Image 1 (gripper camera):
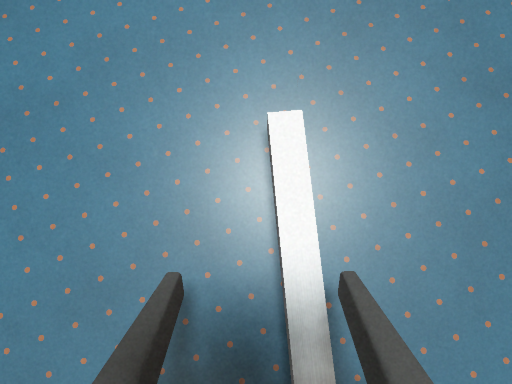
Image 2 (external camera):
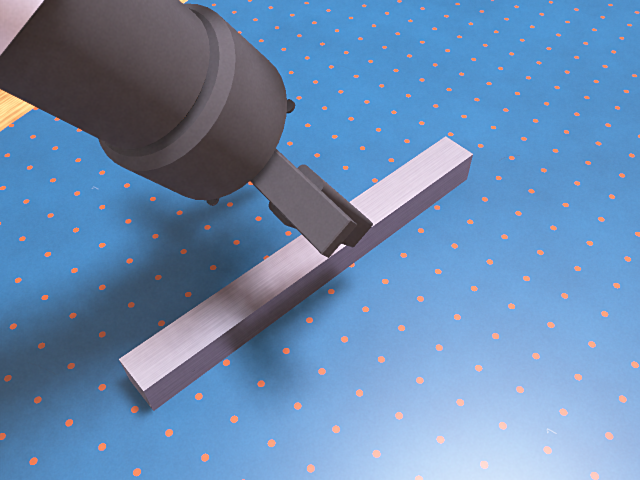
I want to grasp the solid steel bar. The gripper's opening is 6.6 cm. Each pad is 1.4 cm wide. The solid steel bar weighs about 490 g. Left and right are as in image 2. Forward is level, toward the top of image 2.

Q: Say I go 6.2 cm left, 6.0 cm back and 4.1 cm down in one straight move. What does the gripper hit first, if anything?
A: The table
